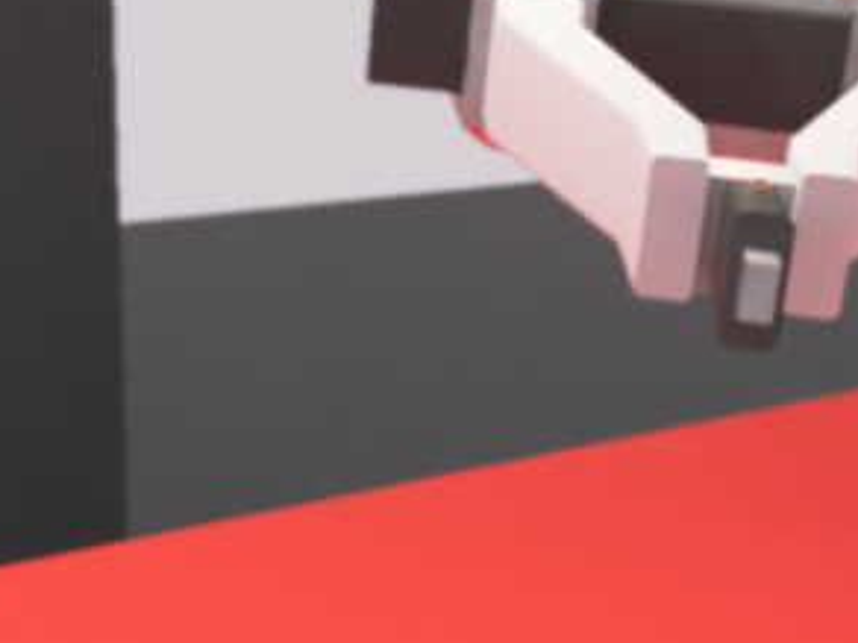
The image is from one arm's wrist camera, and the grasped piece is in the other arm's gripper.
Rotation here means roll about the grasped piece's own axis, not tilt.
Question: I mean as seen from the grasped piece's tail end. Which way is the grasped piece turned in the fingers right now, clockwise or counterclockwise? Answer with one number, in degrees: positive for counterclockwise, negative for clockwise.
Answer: 0
